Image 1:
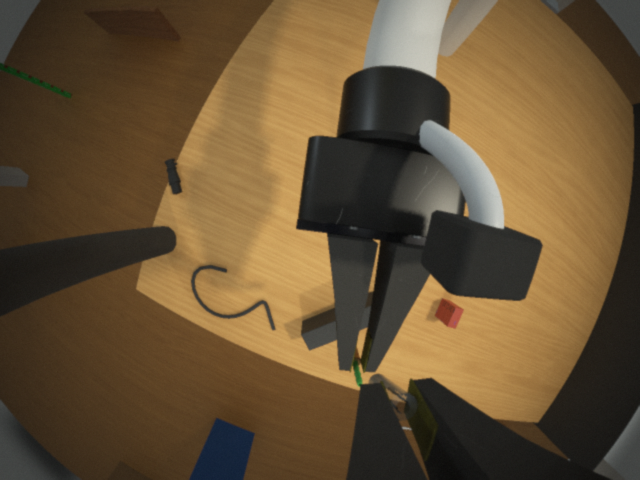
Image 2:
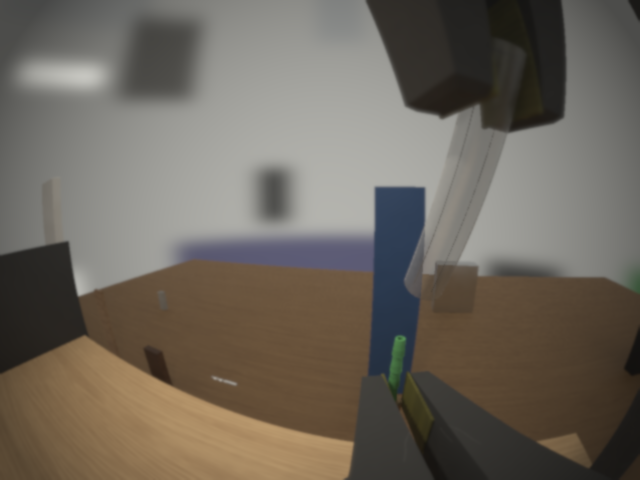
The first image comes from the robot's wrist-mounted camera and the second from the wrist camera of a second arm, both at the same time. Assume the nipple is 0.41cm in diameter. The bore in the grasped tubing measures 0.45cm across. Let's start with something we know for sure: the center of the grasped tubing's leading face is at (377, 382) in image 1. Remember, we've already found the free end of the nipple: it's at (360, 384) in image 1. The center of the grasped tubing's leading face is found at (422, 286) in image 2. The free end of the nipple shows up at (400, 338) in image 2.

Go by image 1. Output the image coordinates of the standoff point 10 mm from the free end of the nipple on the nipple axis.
(362, 394)
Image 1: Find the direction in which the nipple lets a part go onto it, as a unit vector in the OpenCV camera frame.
[-0.02, -0.10, 0.99]
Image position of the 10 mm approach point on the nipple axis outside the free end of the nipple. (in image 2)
(403, 309)
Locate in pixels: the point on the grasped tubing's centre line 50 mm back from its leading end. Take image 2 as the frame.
(499, 48)
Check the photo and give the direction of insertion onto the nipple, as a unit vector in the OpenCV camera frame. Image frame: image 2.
[-0.01, 0.99, 0.16]
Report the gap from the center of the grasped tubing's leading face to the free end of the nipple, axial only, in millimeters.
23 mm
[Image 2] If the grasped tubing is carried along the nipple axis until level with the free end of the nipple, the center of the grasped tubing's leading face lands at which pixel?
(410, 371)
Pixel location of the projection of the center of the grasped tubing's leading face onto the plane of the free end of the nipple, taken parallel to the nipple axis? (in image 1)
(369, 359)
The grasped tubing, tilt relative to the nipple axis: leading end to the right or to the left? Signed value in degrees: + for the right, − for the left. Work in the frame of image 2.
-15
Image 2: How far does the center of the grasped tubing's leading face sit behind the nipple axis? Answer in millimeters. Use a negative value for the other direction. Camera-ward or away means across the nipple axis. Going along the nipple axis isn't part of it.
-18
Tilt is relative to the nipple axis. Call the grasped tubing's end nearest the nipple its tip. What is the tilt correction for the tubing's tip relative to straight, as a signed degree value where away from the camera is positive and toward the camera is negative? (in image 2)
-22°
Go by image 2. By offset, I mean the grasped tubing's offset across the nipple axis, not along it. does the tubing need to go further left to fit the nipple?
yes
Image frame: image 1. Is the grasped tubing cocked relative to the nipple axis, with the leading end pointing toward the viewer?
No
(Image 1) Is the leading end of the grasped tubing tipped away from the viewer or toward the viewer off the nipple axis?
Away
